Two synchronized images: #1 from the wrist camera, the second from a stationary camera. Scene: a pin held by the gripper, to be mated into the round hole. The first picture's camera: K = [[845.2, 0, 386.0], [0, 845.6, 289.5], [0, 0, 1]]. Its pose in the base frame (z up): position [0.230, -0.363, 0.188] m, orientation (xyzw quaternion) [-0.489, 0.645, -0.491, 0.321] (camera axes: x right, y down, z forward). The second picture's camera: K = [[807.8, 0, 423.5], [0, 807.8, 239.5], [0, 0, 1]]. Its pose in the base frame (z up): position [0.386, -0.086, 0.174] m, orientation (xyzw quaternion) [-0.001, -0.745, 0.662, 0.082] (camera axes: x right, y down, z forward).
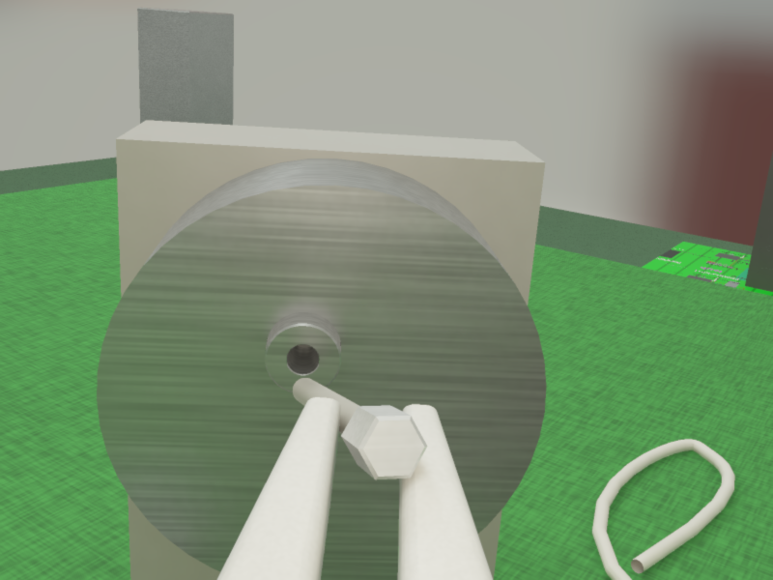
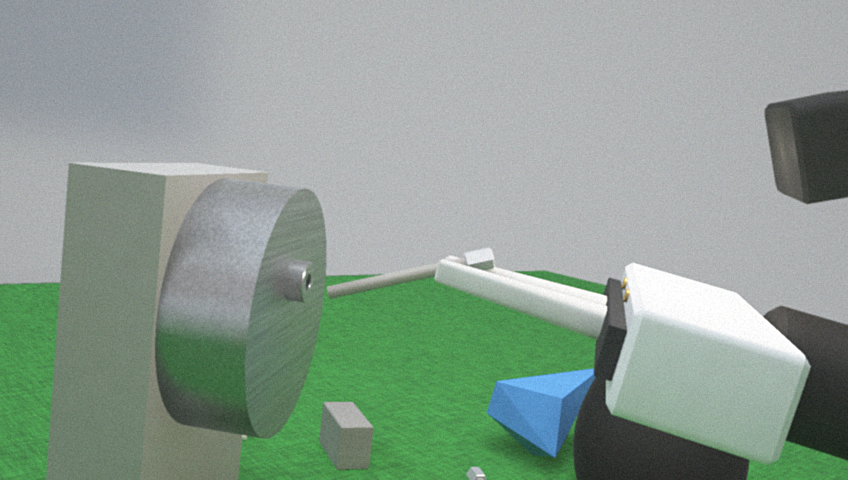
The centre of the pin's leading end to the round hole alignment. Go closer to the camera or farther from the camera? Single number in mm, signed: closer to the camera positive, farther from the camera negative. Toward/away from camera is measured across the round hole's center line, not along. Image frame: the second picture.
1

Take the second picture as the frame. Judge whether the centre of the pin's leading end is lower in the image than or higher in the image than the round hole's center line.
Lower

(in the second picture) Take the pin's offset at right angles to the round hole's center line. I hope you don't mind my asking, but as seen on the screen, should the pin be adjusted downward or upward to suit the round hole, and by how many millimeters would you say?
Upward, 3 mm

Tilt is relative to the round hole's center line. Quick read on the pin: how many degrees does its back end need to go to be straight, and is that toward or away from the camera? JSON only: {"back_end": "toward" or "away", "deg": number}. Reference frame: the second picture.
{"back_end": "toward", "deg": 7}

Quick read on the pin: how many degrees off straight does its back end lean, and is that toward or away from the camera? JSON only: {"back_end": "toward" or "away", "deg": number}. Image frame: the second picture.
{"back_end": "away", "deg": 7}

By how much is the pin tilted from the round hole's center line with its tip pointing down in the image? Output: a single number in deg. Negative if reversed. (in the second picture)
20

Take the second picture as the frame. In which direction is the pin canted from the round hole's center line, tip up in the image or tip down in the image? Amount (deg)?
Down, 20°

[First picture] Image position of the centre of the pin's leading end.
x=305, y=390

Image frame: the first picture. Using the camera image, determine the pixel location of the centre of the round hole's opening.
x=303, y=359

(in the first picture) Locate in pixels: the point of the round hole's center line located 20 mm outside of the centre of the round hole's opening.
x=300, y=401

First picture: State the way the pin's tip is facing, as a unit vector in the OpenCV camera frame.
[-0.26, 0.00, 0.96]

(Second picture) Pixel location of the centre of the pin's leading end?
x=328, y=292

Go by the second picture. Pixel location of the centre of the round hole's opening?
x=308, y=282

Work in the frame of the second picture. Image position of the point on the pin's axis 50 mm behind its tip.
x=452, y=266

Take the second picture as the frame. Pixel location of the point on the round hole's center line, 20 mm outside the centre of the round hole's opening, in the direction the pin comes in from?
x=357, y=289

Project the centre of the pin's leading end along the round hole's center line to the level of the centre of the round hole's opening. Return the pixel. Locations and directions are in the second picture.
x=308, y=289

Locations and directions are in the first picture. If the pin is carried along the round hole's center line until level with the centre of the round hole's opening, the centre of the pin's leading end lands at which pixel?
x=306, y=373

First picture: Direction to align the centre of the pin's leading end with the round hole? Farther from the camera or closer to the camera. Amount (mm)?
Closer, 3 mm
